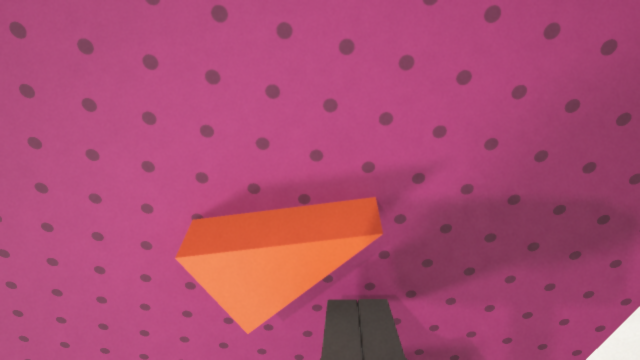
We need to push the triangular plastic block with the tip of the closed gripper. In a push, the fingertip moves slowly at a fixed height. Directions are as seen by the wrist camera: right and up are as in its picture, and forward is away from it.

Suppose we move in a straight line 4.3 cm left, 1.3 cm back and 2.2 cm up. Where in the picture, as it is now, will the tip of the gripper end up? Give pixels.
(216, 259)

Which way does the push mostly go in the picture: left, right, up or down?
left

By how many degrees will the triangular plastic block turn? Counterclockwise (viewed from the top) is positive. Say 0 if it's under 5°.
-45
